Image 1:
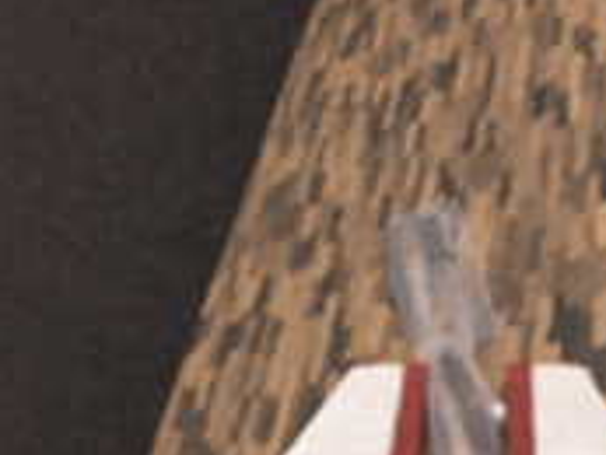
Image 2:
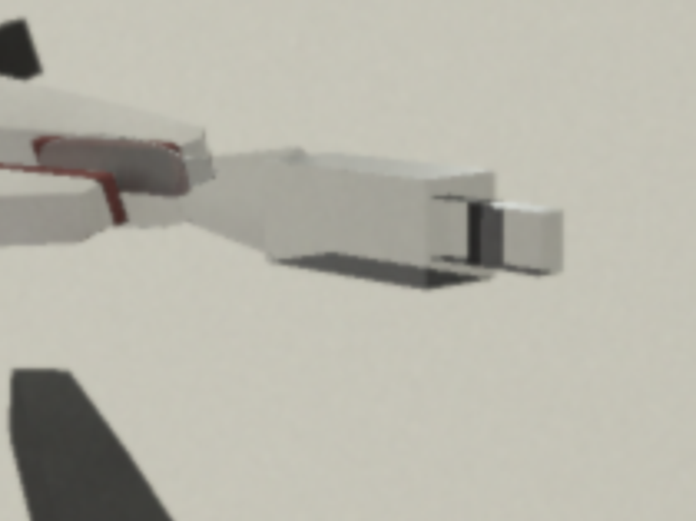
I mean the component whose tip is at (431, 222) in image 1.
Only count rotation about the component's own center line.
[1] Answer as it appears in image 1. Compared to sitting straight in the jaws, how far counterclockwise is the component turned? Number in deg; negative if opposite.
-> 17.6
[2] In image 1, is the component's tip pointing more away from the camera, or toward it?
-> Away
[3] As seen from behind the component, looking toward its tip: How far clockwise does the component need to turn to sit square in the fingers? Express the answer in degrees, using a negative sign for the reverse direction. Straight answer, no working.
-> 17.6
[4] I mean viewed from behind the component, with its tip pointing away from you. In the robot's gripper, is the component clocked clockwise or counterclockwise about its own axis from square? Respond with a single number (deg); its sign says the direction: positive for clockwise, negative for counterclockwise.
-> -17.6
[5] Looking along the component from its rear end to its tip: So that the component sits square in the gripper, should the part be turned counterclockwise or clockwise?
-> Clockwise
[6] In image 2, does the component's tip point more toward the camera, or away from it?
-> Toward
